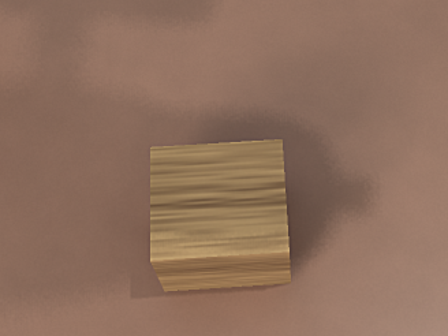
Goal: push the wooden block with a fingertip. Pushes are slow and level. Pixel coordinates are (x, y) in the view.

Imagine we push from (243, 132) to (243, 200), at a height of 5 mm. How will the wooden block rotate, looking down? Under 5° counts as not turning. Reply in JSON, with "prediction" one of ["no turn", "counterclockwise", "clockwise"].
{"prediction": "clockwise"}
